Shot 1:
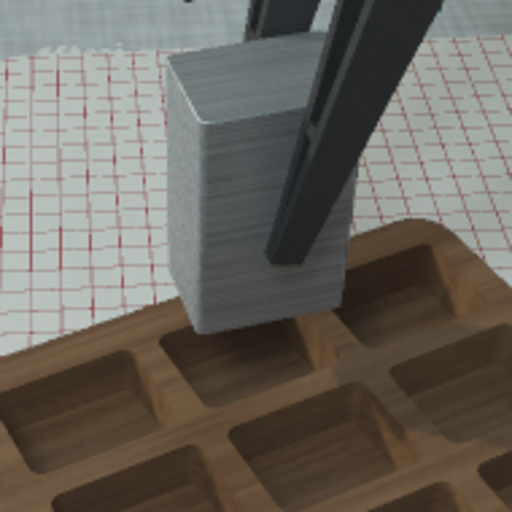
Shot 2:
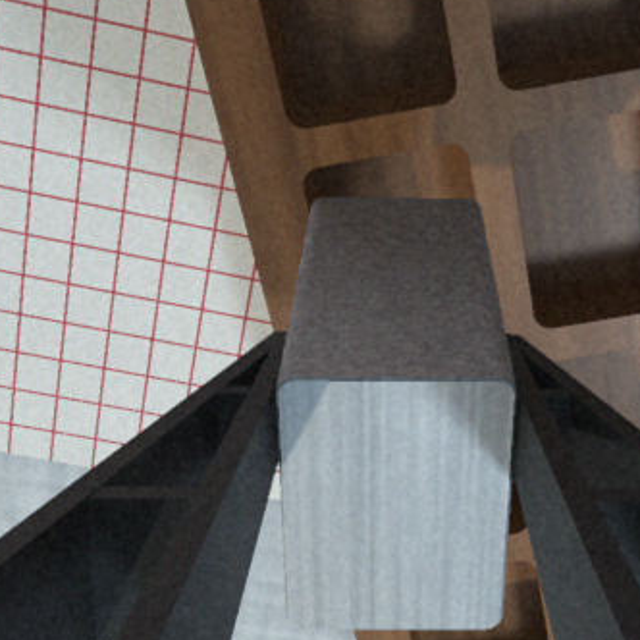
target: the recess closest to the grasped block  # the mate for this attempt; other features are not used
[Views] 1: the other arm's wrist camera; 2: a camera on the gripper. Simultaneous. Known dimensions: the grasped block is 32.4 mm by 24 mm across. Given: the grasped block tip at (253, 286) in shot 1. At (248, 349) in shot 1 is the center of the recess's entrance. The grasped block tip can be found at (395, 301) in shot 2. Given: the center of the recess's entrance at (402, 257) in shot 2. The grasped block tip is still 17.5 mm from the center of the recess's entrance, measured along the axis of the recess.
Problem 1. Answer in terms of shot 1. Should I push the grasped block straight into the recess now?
Not yet. Twist the grasped block 11° anticlockwise, as seen from its tail end. Move the grasped block 1.3 mm toward the viewer. Then slide it straight in.
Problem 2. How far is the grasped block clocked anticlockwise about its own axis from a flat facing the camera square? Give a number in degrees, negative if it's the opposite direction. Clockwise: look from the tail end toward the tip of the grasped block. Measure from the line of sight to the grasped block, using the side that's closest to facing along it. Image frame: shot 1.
21
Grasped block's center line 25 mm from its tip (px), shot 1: (258, 190)
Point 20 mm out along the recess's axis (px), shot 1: (253, 281)
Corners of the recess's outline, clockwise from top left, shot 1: (154, 338), (285, 291), (345, 360), (208, 412)
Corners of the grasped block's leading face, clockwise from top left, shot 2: (310, 196), (482, 197), (472, 396), (316, 396)
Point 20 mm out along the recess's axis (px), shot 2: (404, 312)
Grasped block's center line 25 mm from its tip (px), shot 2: (395, 388)
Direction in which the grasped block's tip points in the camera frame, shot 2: [-0.02, -0.44, 0.90]
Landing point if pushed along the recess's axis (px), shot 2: (395, 254)
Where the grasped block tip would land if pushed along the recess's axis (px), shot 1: (249, 345)
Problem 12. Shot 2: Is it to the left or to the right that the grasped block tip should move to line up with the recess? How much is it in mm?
1.2 mm right
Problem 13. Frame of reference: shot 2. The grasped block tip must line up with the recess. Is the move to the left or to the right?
Right
